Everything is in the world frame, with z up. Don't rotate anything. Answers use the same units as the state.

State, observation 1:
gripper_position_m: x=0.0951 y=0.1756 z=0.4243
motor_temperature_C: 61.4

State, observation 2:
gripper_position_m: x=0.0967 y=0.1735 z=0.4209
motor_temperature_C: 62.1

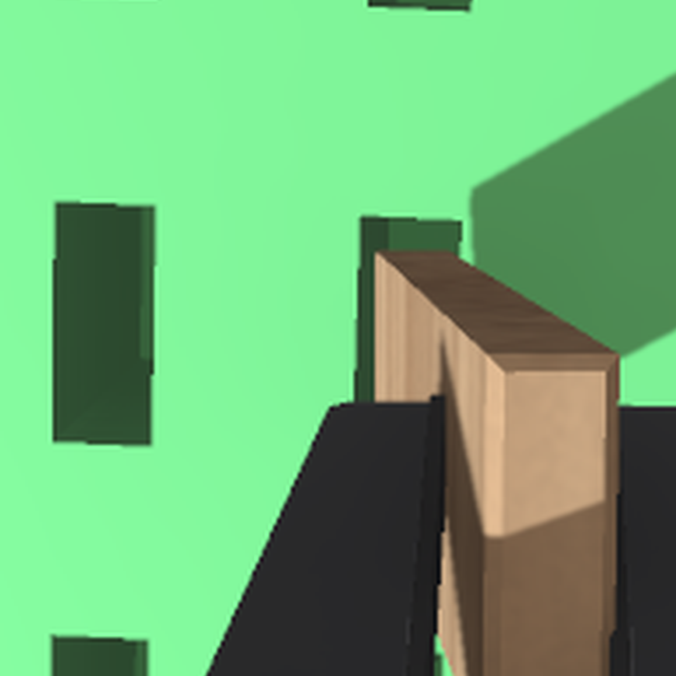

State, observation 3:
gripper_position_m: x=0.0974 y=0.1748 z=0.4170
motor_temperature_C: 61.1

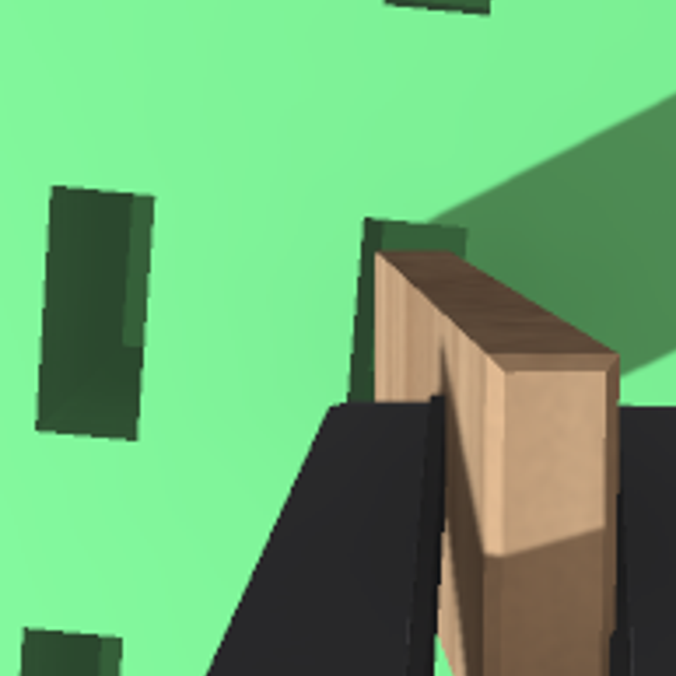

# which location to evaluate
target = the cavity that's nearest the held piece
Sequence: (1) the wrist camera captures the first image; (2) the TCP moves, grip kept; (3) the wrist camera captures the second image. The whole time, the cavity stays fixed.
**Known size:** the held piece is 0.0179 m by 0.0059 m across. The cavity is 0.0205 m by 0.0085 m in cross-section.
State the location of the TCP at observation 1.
x=0.0951 y=0.1756 z=0.4243
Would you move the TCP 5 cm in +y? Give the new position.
x=0.0974 y=0.2248 z=0.4170
